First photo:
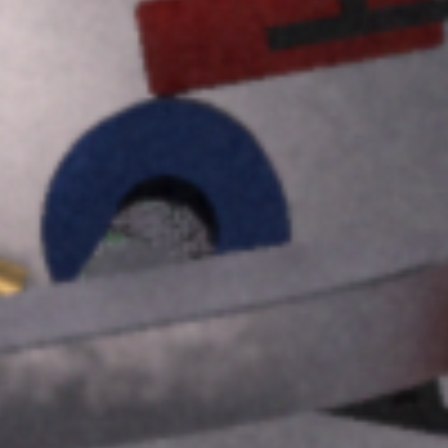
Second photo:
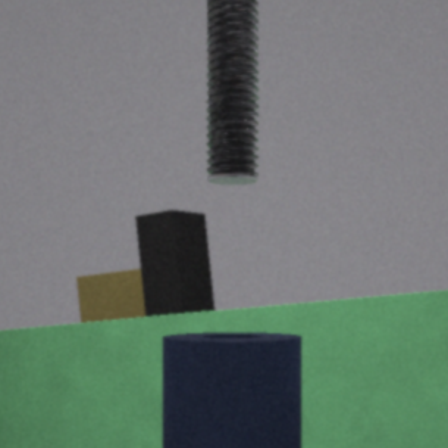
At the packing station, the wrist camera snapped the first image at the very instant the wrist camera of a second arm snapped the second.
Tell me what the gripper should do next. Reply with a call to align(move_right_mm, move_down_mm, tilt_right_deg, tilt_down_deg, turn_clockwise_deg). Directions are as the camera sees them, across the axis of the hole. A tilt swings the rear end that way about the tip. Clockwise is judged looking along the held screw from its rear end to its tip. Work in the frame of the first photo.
align(0.0, 0.0, 0, 0, 0)
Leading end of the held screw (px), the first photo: (157, 255)
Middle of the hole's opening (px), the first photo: (165, 228)
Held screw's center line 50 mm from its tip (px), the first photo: (127, 360)
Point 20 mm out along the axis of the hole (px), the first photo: (158, 251)
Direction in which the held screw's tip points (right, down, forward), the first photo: [0.04, 0.14, 0.99]
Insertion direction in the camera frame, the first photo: [0.04, 0.14, 0.99]
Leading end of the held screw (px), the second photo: (232, 181)
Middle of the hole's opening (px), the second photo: (232, 336)
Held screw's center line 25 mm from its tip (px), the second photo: (232, 14)
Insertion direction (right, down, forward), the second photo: [0.00, 1.00, -0.02]
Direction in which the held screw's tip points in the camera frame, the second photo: [0.00, 1.00, -0.02]
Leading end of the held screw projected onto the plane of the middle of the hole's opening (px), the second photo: (232, 336)
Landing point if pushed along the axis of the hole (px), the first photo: (165, 228)
